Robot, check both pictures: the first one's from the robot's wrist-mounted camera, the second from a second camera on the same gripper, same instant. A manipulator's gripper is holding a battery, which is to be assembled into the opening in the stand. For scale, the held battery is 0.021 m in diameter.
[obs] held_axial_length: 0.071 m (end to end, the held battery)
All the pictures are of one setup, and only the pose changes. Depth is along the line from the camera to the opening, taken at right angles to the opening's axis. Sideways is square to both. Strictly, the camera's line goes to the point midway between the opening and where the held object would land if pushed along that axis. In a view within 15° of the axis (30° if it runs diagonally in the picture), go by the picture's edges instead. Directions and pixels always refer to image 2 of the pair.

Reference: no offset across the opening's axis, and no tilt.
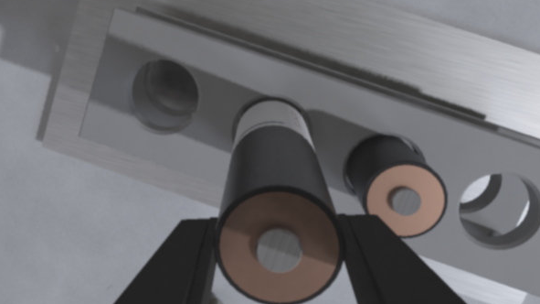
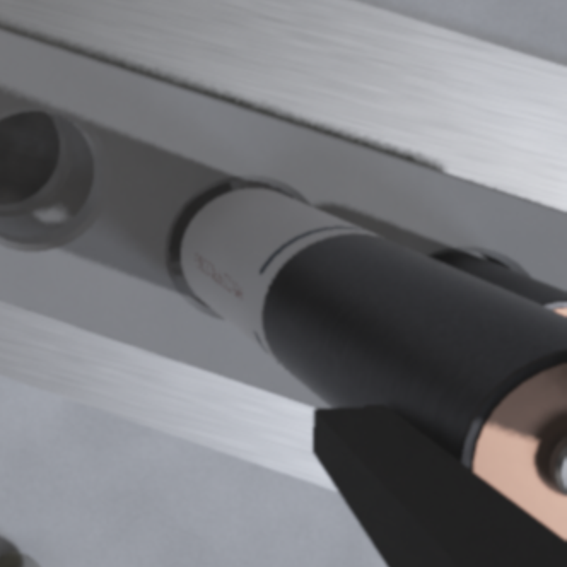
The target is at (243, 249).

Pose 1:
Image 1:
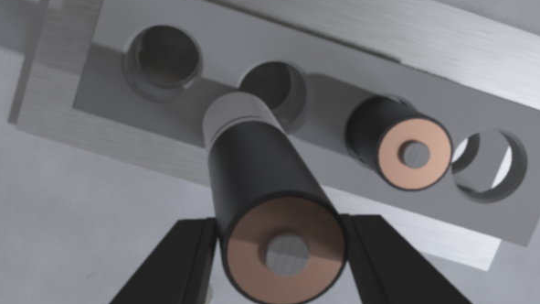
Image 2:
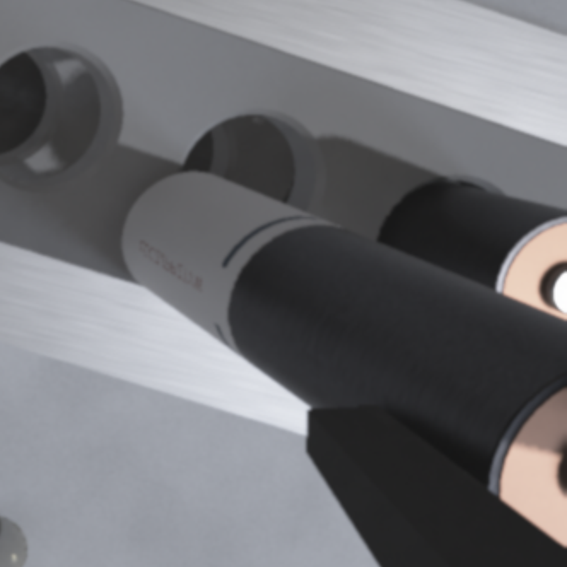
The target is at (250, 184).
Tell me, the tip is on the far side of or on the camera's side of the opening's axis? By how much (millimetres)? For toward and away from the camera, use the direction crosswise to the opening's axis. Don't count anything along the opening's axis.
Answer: Camera's side, 8 mm
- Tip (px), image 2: (185, 235)
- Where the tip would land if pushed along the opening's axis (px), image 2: (178, 231)
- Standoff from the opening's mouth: 2 mm
